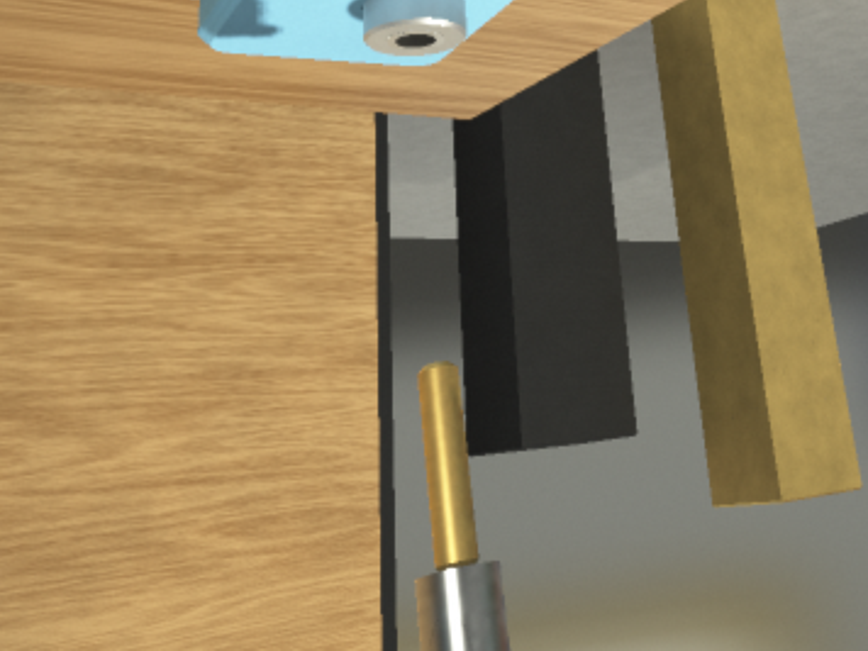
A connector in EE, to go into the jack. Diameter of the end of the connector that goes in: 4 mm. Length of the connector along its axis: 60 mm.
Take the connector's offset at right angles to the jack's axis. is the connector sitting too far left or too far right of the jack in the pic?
too far right
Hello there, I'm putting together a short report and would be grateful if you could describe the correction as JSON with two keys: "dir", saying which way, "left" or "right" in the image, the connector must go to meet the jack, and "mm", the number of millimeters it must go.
{"dir": "left", "mm": 1.1}
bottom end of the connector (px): (437, 365)
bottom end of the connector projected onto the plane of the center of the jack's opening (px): (426, 52)
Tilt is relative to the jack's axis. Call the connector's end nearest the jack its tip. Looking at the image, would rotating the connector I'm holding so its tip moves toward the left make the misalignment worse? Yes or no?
Yes
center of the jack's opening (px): (415, 40)
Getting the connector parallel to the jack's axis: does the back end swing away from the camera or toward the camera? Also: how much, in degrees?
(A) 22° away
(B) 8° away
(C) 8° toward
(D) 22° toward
B
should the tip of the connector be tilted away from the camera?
no
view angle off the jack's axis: 70°
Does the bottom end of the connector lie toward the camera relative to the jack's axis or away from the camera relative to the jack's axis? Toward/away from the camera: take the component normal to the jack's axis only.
away
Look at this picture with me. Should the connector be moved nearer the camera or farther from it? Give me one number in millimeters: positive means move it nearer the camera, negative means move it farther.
+4.3 mm
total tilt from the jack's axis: 9°
